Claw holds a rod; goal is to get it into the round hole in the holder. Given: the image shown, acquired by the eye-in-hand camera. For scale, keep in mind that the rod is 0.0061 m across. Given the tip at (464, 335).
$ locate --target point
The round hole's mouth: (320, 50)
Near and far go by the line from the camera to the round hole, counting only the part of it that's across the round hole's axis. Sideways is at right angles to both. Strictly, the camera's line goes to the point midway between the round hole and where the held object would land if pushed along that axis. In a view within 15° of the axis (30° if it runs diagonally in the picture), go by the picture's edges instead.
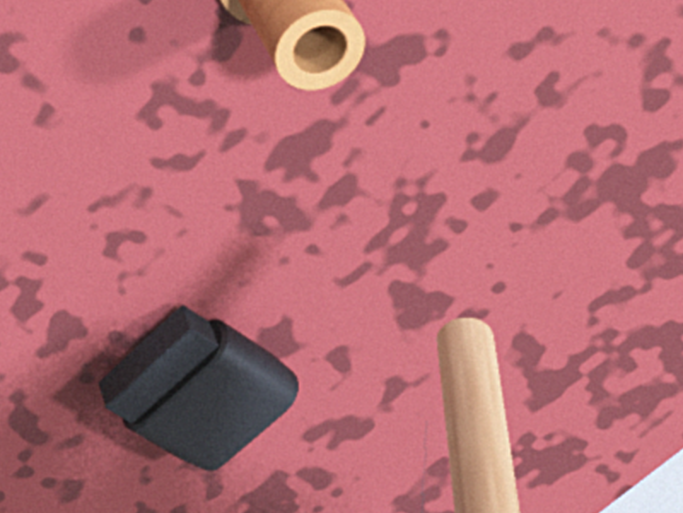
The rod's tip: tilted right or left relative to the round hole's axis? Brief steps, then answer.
Tip at (464, 335)
20 mm back along its center line: (480, 458)
If it were straight, that would be at (537, 459)
The difference has a component of 49.2 px left
At about 10.06 px/mm, that's 49.2 / 10.06 = 4.9 mm
Its rear end leans asin(4.9 / 20) = 14° that way, so its tip points right
Answer: Right
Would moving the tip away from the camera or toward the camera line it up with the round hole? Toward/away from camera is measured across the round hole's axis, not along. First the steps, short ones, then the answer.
Tip at (464, 335), round hole at (320, 50)
Gap along the axis ≈ 40.2 mm
Pushed straight in, it lands at (350, 143)
Its miss has a component of 95.3 px away from the camera
Scale that way ≈ 6.17 px/mm
Offset = 95.3 / 6.17 = 15.4 mm
Answer: Toward
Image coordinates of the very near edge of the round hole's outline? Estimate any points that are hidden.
(308, 31)
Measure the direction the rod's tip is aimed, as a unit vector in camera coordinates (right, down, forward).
[0.18, -0.58, 0.79]
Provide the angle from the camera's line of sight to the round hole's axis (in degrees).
35°
